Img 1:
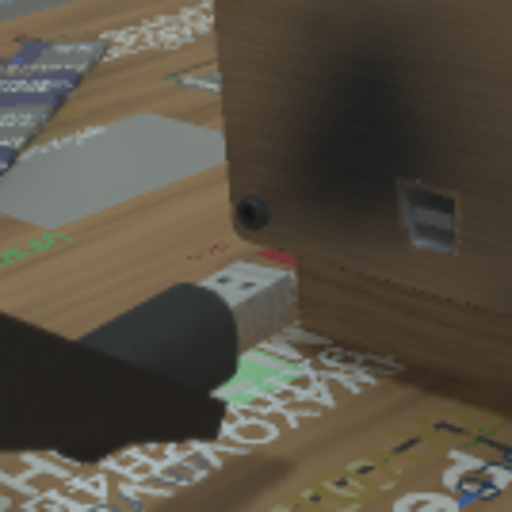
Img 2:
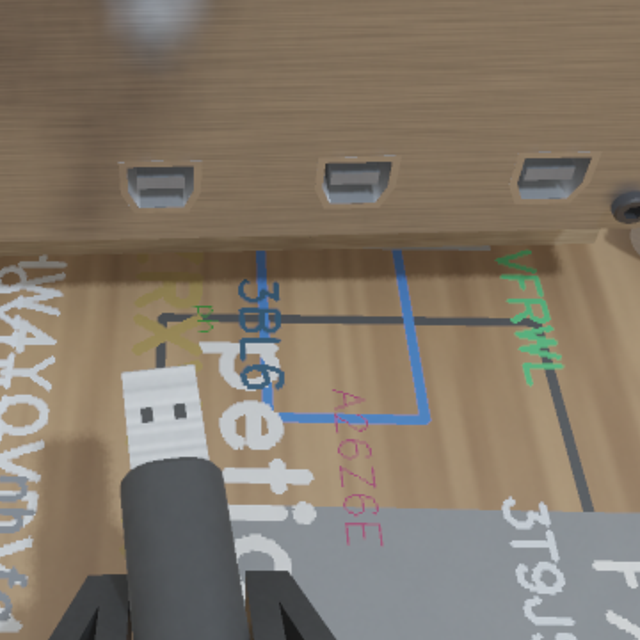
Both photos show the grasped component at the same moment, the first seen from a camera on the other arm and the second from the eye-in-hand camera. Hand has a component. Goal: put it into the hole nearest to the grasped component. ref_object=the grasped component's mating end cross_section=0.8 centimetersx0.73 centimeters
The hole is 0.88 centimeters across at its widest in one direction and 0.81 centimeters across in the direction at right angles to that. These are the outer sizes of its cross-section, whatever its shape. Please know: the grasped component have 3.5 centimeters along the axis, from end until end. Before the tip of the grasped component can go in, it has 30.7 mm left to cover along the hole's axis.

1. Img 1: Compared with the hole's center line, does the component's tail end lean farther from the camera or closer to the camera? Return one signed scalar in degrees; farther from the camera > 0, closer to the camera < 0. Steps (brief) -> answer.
If it were straight, the component would be seen about 50° from end-on
It's seen about 45° from end-on
Its tail end leans 50 - 45 = 5° closer to the camera, so its tip points farther from the camera
Answer: -5
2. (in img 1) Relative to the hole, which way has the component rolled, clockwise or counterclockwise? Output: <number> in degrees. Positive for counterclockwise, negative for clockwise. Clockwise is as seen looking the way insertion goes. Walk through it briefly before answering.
Across its tip, its midline runs from [264, 266] to [269, 321]
Matched to the hole, that would run from [265, 266] to [269, 321]
So it's rolled about 1° counterclockwise
Answer: +1
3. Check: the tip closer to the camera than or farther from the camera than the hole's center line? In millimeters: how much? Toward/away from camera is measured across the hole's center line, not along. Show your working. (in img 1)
Img 1: tip at [267, 293], hole at [429, 220]
Img 2: tip at [158, 385], hole at [160, 187]
Let g be the gap along the axis, d the offset away from img 1's camera, and s the offset downward in img 1
s ≈ -0.9 mm
In img 1 it looks 21.4 mm out along the axis: 0.7 g + 0.72 d = 21.4
In img 2 it looks -0.6 mm across the axis (right is positive): -0.84 d + 0.54 s = -0.6
Solving: g = 30.4 mm, d = 0.1 mm
Answer: 0.1 mm farther
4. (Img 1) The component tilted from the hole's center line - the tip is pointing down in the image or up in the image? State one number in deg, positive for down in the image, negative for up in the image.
-3
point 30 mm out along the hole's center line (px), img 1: [275, 298]
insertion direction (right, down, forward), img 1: [0.64, -0.32, 0.70]
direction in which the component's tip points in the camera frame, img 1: [0.56, -0.33, 0.76]
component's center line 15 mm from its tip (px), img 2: [174, 513]
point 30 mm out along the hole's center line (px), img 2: [163, 383]
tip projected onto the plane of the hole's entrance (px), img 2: [156, 183]
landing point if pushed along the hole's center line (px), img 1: [425, 214]
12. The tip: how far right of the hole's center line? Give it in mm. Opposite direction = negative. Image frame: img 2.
-0.6
